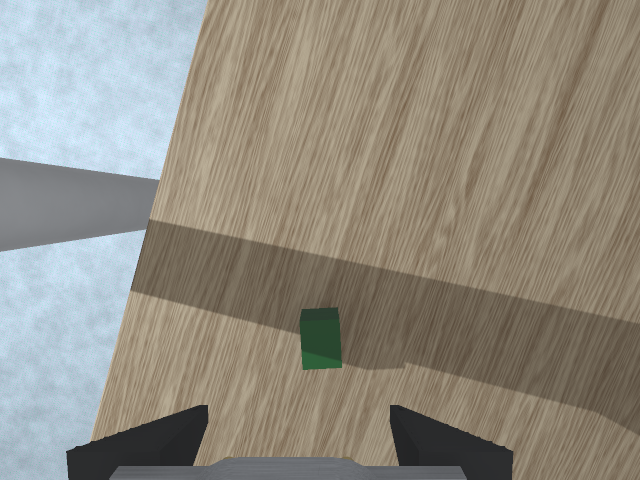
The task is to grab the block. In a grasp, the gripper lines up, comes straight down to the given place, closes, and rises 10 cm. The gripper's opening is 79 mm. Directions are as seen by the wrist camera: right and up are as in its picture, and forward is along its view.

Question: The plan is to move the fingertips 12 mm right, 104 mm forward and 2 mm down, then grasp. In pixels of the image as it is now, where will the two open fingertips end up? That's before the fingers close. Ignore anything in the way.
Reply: (269, 347) and (378, 346)

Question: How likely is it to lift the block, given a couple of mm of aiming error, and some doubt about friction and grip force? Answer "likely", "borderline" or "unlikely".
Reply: borderline

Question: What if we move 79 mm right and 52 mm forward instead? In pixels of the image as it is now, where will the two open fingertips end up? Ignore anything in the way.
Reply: (372, 370) and (508, 370)

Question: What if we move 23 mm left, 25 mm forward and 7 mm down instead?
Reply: (177, 404) and (334, 404)

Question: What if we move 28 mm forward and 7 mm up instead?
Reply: (225, 373) and (379, 373)

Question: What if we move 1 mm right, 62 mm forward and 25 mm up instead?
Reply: (241, 323) and (371, 323)

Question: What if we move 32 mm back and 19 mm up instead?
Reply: (180, 403) and (409, 403)
